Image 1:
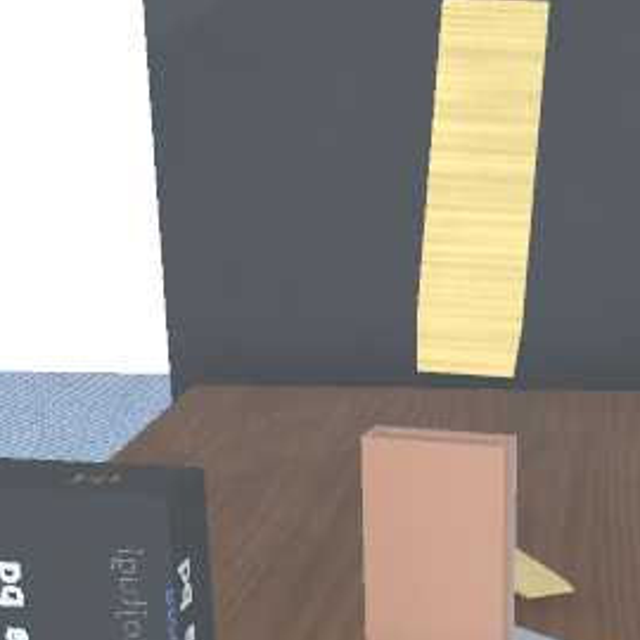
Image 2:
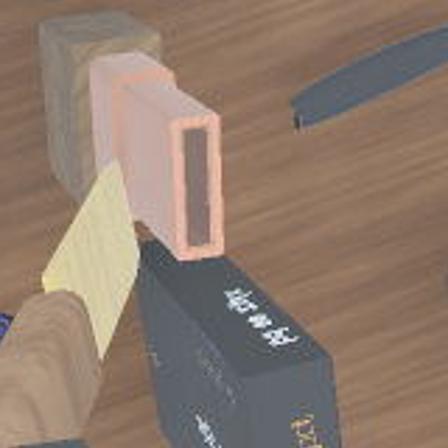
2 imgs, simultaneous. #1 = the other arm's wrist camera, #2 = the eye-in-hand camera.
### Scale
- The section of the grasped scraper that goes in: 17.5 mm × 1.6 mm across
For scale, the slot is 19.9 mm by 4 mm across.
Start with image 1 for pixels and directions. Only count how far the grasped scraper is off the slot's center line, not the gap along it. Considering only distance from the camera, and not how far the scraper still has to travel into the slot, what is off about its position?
It is too far from the camera
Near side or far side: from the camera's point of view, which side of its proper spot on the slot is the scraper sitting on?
Far side
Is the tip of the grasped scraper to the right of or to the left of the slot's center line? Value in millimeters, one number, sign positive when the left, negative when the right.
-4
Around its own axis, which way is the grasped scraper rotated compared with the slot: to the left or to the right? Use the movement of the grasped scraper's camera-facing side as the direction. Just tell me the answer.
right
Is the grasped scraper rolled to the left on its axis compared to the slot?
no
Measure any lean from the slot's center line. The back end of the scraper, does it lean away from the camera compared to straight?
Yes
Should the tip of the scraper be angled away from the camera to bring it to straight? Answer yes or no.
yes
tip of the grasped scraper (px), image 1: (465, 374)
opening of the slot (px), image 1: (438, 436)
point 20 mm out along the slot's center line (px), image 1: (438, 310)
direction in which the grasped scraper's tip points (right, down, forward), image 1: [-0.08, 1.00, 0.04]
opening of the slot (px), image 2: (198, 189)
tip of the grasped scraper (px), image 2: (126, 208)
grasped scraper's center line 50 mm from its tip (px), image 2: (78, 310)
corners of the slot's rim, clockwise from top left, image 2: (183, 131), (207, 127), (211, 244), (189, 248)
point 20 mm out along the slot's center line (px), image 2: (230, 216)
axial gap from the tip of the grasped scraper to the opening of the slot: 7 mm
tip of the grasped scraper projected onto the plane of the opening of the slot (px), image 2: (117, 198)
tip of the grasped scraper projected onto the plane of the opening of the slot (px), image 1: (465, 417)
